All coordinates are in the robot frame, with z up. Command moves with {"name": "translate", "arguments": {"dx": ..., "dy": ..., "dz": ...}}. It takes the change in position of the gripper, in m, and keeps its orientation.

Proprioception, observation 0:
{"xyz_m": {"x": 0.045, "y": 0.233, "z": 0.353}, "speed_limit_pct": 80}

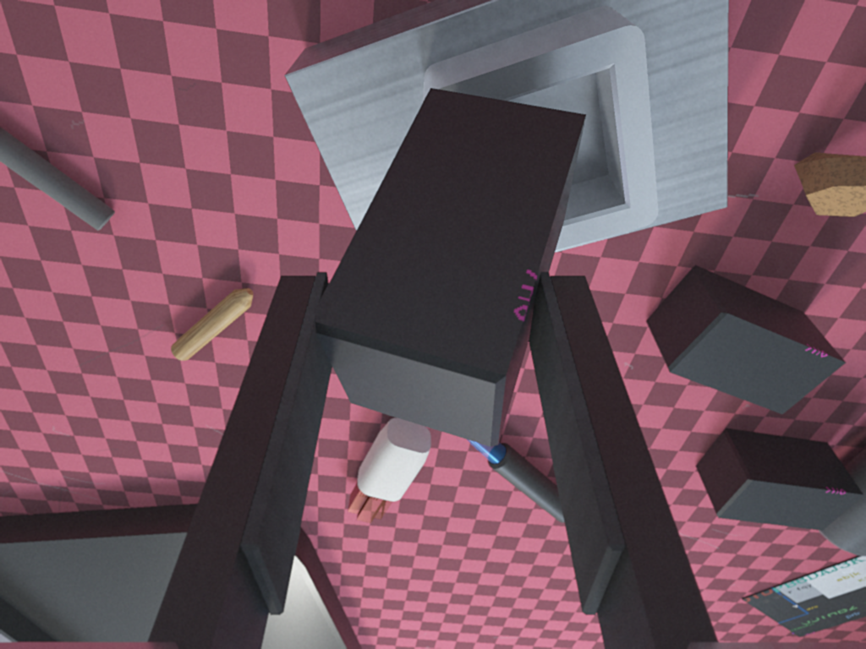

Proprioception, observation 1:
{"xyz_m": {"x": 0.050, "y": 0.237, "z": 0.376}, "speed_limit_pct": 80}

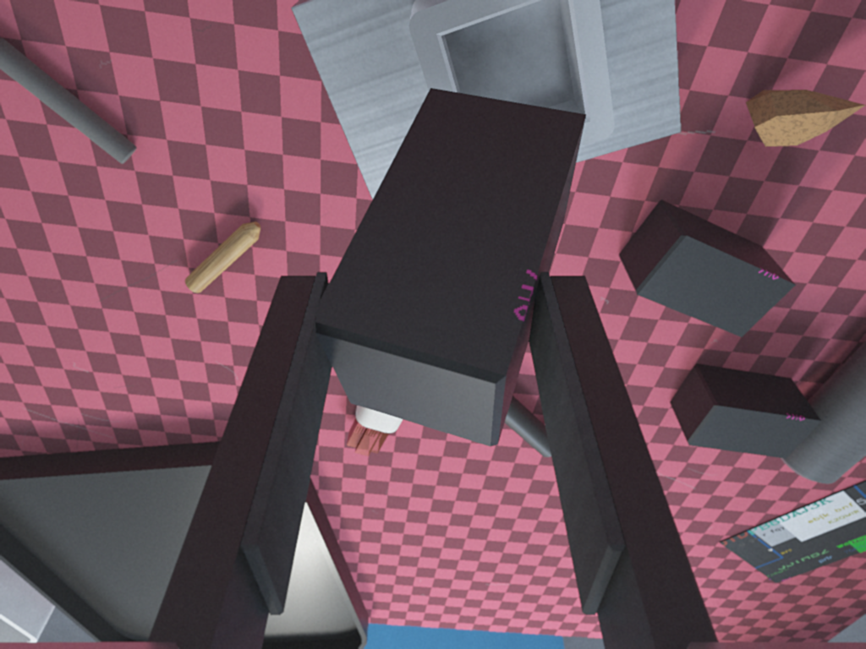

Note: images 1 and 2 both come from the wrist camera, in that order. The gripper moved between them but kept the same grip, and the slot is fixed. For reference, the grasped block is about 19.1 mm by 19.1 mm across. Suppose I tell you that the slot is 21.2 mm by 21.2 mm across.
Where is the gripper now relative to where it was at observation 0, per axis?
{"x": 0.005, "y": 0.004, "z": 0.023}

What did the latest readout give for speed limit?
80%

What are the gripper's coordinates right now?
{"x": 0.050, "y": 0.237, "z": 0.376}
